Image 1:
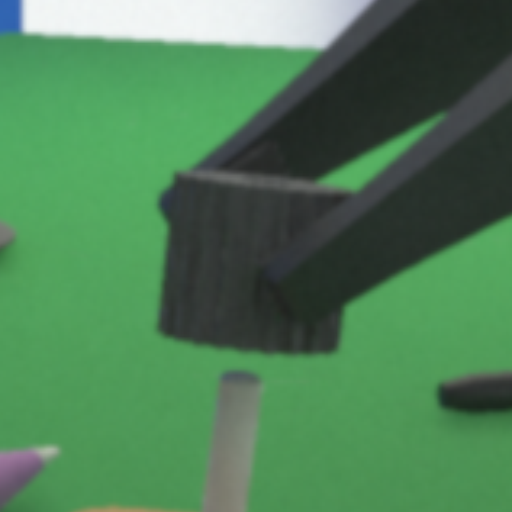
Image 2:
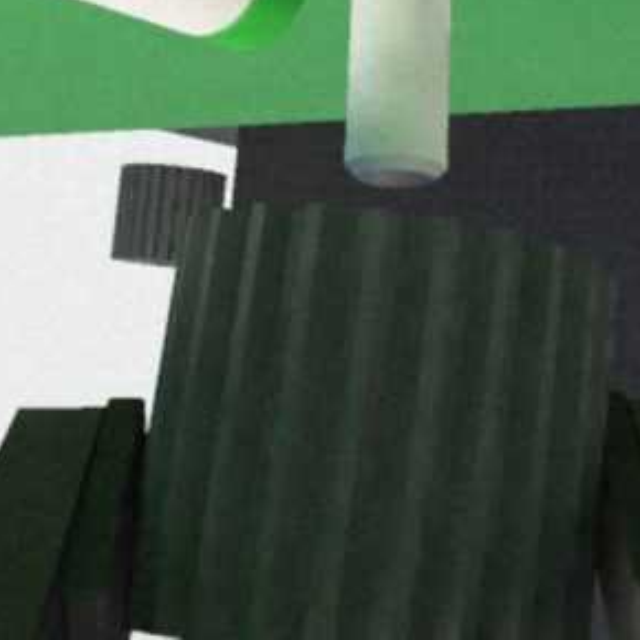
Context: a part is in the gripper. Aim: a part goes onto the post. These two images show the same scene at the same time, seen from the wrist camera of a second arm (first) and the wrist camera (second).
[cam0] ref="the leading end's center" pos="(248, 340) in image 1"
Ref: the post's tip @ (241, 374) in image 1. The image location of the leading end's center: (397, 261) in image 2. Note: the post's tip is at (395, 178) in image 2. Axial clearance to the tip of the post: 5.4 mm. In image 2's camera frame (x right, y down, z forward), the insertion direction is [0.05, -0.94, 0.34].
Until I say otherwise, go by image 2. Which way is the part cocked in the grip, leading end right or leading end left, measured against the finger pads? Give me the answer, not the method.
right
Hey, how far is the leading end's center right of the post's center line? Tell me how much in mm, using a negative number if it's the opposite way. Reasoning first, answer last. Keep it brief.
Leading end at (397, 261), post at (395, 178)
Gap along the axis ≈ 5.4 mm
Pushed straight on, it lands at (400, 178)
Its miss has a component of 4.7 px right
Scale that way ≈ 15.61 px/mm
Offset = 4.7 / 15.61 = 0.3 mm
Answer: 0.3
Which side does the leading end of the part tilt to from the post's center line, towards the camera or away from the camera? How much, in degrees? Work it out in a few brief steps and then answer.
If it were straight, the part would be seen about 80° from end-on
It's seen about 78° from end-on
Its tail end leans 80 - 78 = 2° towards the camera, so its leading end points away from the camera
Answer: away, 2°
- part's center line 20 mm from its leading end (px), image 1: (262, 206)
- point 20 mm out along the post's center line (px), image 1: (259, 243)
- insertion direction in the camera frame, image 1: [-0.14, 0.98, 0.13]
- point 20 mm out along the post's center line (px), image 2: (384, 503)
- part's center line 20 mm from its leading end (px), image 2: (356, 595)
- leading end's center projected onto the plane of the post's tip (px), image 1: (243, 374)
